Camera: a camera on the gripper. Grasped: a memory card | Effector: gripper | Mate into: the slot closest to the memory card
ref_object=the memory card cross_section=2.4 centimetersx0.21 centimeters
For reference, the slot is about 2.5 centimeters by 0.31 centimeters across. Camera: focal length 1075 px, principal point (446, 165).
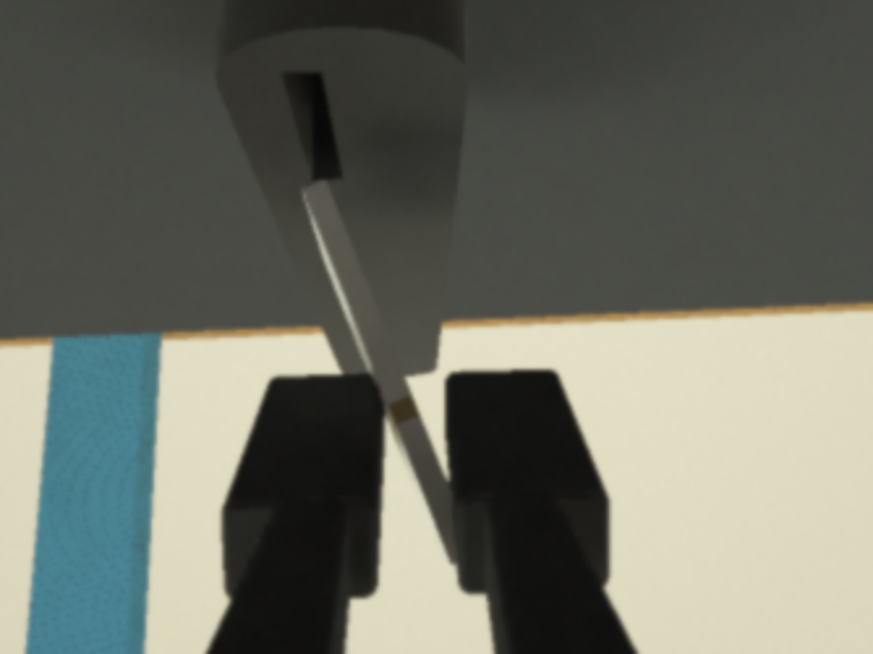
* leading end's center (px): (324, 224)
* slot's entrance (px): (316, 132)
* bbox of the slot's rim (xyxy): [280, 71, 343, 180]
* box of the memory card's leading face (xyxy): [300, 177, 343, 261]
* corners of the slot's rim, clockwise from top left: (280, 72), (322, 71), (343, 179), (311, 180)
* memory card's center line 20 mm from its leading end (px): (405, 426)
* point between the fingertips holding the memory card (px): (414, 409)
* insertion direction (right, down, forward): [-0.03, -0.94, 0.33]
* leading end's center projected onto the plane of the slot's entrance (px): (324, 173)
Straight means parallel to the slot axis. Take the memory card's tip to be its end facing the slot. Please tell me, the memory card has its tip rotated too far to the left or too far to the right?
Too far to the left.
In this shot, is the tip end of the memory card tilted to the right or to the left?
It's tilted to the left.
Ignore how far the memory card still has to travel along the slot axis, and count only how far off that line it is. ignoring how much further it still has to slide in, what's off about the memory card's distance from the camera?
it's too far
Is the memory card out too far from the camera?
Yes
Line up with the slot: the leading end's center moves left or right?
left
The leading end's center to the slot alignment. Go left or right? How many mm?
0.8 mm left
